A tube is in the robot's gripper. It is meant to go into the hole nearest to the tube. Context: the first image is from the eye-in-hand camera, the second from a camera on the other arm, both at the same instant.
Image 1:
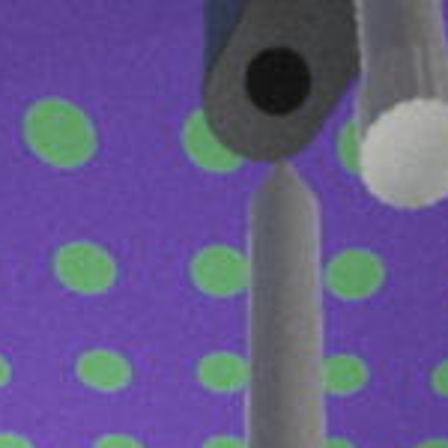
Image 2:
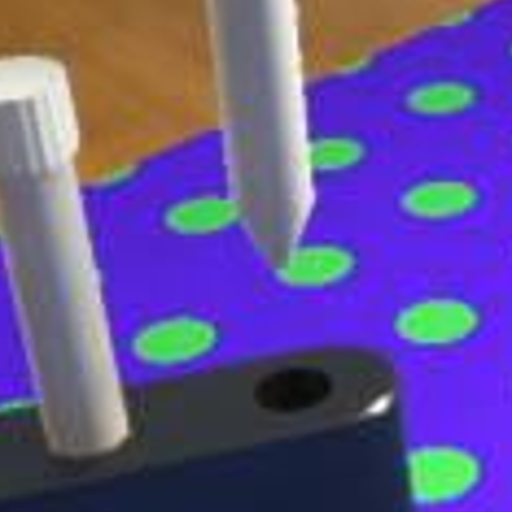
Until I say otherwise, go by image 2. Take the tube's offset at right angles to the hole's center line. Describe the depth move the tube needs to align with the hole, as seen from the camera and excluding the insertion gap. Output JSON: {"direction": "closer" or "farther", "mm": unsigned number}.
{"direction": "closer", "mm": 1.1}
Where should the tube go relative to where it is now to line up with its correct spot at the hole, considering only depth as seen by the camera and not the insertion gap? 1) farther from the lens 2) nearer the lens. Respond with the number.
2
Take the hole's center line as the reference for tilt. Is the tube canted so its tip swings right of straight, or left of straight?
Left
